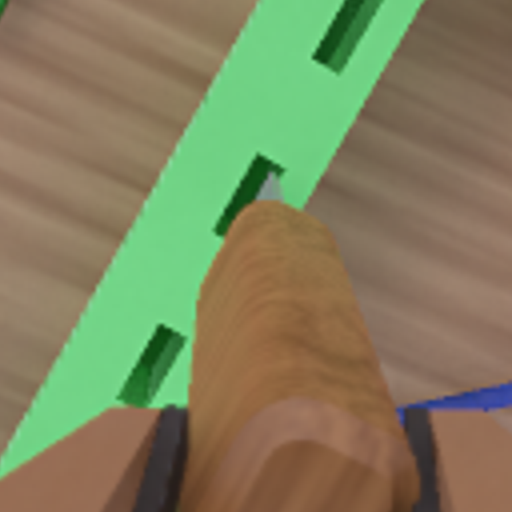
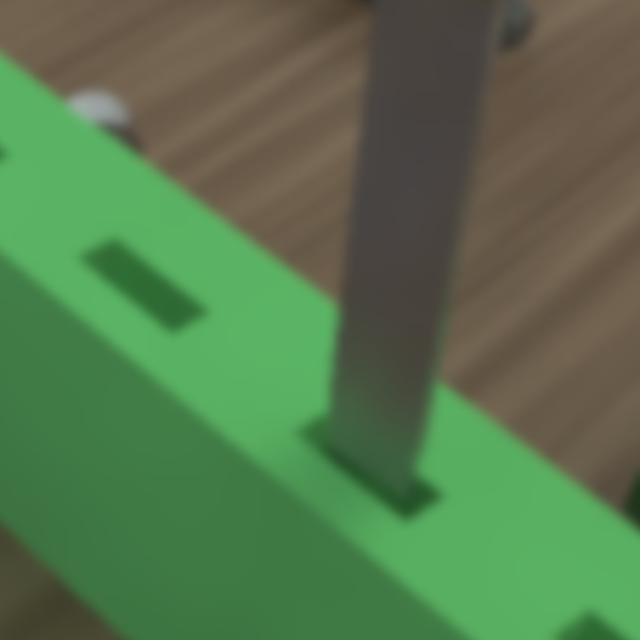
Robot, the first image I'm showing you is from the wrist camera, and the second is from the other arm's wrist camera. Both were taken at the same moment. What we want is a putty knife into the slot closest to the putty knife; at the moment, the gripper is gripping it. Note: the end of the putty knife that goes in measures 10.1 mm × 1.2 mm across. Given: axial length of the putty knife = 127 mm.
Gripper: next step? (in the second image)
Swing the putty knife's rear end 3.4° right, pivoting on its tip. Turn it 2.2° clockwise, as seen from its rear end. Move the putty knife 1.5 mm to the far side. Then guide it straight in.
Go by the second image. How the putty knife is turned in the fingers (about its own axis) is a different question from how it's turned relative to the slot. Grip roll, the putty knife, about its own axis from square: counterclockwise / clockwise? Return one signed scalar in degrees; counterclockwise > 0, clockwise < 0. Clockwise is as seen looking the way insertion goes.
-28.3
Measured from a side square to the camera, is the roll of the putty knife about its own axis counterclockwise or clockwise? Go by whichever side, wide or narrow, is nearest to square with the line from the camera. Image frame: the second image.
clockwise
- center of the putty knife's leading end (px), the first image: [258, 199]
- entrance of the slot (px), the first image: [248, 200]
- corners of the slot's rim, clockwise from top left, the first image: [257, 152], [286, 169], [240, 248], [211, 231]
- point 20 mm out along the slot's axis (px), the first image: [252, 217]
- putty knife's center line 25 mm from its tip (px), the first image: [262, 231]
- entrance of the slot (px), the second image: [368, 463]
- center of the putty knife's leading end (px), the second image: [369, 470]
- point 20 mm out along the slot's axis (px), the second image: [408, 291]
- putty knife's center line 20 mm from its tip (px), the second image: [395, 291]
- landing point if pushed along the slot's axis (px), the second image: [367, 476]
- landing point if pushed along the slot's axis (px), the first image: [258, 198]
